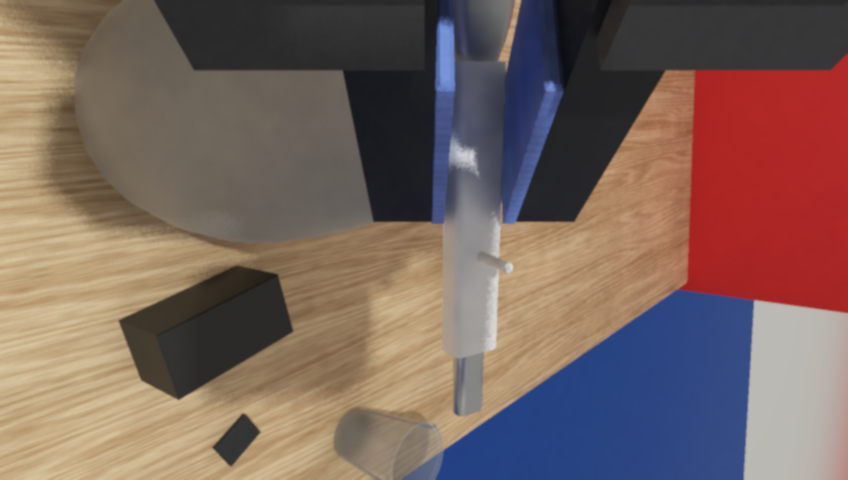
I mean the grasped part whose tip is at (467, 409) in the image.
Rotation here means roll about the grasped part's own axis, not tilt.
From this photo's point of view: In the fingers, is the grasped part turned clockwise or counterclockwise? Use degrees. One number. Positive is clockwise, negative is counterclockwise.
-31

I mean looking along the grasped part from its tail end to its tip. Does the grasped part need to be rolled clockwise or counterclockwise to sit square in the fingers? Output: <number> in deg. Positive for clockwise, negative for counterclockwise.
31

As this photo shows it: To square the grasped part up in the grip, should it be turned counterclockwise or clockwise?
Clockwise

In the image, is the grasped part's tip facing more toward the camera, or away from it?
Away

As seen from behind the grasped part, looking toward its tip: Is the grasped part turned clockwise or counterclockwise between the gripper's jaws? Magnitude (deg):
Counterclockwise, 31°
